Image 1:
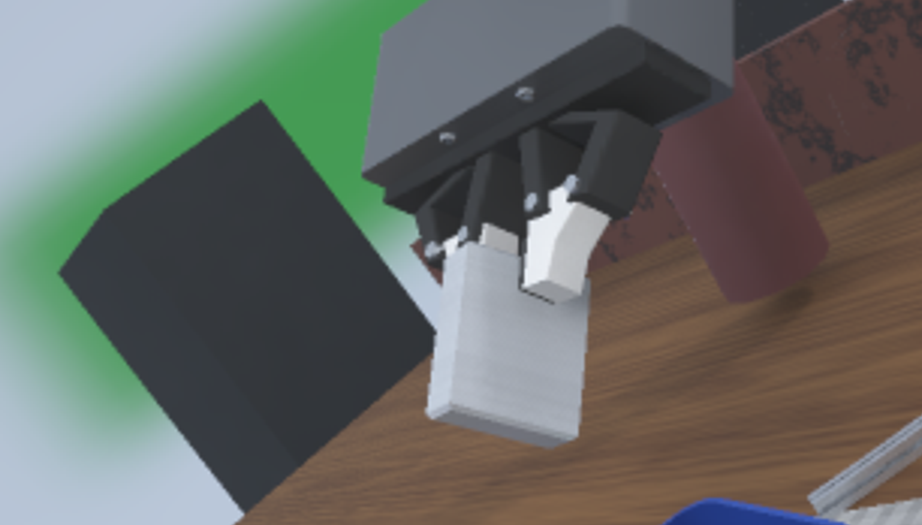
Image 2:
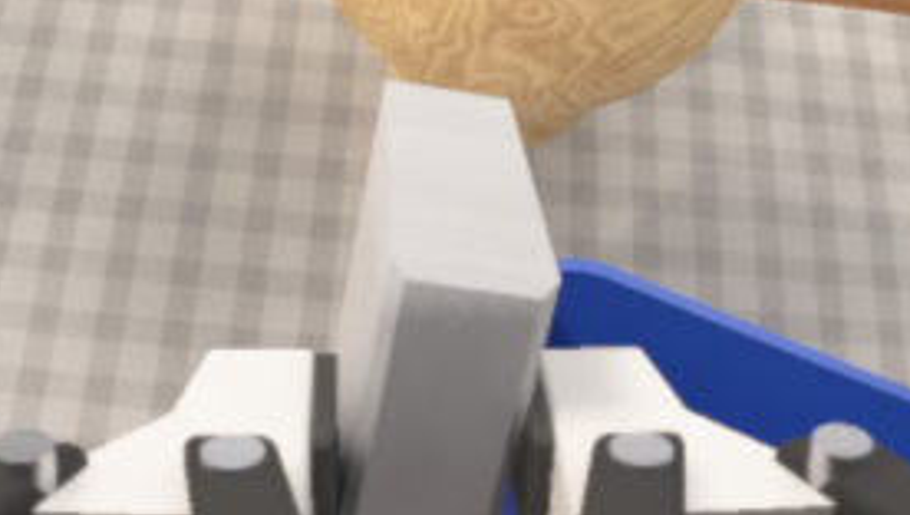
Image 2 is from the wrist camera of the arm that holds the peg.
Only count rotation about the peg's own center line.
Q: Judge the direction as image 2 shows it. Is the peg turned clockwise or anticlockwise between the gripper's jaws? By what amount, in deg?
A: clockwise, 10°
